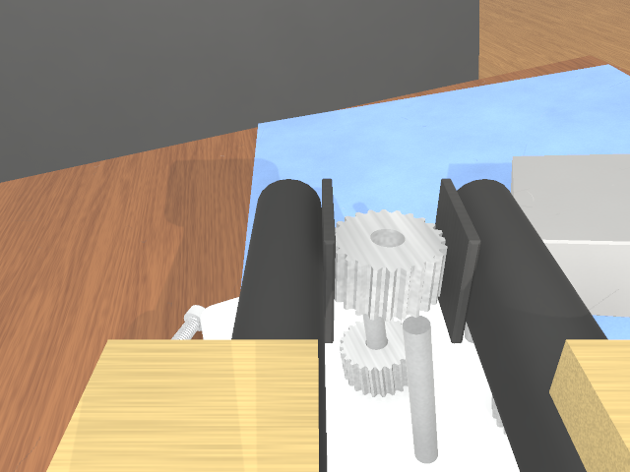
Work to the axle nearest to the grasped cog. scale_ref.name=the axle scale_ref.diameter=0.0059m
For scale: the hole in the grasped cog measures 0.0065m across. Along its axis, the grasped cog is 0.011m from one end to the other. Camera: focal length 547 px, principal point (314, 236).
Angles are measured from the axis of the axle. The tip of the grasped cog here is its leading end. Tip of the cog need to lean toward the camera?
No

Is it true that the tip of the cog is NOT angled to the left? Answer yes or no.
no

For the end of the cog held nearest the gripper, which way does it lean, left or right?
right

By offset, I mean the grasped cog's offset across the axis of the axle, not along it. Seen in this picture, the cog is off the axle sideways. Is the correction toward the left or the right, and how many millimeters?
Toward the right, 5.8 mm
